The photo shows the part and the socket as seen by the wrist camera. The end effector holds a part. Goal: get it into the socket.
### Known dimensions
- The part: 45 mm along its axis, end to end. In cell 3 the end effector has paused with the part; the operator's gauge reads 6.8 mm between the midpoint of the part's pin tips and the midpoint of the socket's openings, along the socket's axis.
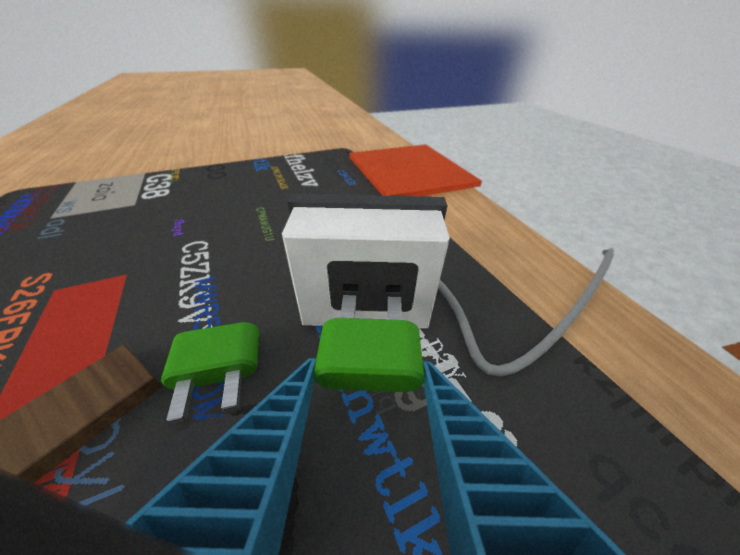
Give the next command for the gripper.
It's lined up and straight, so push it straight in.
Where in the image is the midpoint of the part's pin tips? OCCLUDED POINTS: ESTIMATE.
(371, 298)
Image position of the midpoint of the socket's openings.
(372, 288)
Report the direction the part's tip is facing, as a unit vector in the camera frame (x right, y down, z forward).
[0.03, -0.66, 0.75]
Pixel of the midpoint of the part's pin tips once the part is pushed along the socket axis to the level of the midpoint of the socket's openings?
(372, 288)
